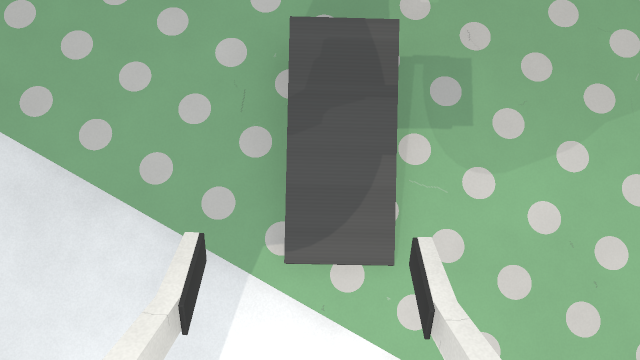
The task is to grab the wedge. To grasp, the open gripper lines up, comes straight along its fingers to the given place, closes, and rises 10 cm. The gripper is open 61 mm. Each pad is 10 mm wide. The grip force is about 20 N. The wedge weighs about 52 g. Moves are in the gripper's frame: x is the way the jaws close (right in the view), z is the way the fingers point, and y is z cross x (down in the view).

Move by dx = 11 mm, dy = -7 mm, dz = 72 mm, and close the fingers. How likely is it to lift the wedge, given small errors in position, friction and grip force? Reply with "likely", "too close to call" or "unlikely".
likely

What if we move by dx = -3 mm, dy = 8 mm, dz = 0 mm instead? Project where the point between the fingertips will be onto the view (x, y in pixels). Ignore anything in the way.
(297, 269)

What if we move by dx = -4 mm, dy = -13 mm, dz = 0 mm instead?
(295, 211)
